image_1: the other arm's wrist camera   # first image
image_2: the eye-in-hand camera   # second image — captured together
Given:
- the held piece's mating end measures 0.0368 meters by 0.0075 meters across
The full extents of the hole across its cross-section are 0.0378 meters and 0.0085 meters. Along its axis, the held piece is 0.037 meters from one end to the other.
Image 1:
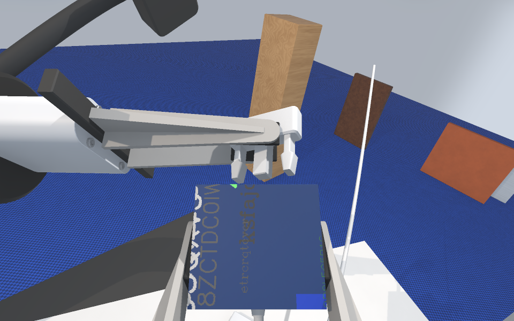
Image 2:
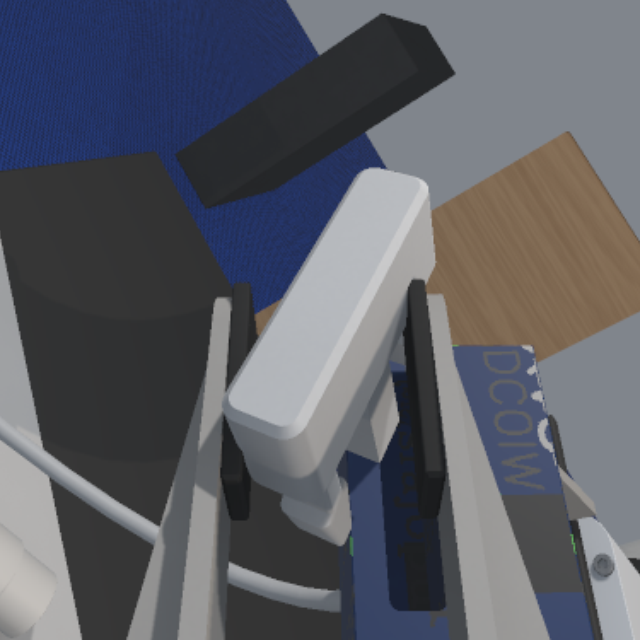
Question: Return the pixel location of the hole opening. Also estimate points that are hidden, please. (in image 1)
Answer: (257, 196)
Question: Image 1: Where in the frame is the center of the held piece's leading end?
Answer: (262, 176)
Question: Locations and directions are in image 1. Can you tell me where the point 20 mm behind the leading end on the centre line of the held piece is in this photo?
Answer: (264, 143)
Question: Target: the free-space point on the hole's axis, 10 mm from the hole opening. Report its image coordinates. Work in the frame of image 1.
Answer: (257, 176)
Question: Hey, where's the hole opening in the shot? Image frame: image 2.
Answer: (407, 480)
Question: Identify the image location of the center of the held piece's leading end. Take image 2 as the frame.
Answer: (367, 434)
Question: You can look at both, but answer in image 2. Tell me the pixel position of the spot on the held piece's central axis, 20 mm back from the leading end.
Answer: (350, 360)
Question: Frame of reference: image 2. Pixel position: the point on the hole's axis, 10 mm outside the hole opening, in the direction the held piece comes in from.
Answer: (413, 453)
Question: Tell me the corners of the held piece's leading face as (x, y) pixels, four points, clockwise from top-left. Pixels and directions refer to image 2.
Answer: (387, 338), (431, 352), (342, 547), (294, 526)
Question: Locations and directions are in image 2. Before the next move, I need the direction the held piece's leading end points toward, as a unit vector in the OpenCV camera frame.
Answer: [0.16, 0.72, 0.67]
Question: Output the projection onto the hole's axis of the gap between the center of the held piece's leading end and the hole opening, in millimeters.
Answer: 12
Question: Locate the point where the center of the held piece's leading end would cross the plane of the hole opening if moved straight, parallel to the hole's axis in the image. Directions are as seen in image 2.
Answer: (363, 466)
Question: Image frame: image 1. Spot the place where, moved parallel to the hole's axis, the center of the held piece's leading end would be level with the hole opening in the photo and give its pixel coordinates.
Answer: (262, 199)
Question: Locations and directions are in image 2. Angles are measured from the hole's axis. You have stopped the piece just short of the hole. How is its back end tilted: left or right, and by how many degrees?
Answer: Left, 10°
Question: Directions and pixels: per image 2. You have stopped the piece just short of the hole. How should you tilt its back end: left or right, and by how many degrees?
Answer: Right, 10°
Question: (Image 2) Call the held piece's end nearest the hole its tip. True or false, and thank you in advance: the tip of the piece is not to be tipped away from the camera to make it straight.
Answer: False
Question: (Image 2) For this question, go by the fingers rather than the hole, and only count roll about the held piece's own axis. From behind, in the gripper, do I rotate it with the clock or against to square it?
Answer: against
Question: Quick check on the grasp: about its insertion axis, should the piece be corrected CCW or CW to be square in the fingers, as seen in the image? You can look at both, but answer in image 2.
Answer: CCW
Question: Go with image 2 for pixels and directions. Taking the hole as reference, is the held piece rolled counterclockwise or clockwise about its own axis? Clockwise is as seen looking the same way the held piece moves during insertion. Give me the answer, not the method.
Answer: Clockwise
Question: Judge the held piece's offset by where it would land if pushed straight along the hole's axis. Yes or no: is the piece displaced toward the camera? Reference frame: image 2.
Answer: No
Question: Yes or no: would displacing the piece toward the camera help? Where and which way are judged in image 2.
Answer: Yes
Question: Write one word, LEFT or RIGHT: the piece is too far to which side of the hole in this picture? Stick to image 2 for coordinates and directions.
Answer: LEFT
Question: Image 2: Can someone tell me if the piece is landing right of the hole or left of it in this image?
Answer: It's landing left of it.
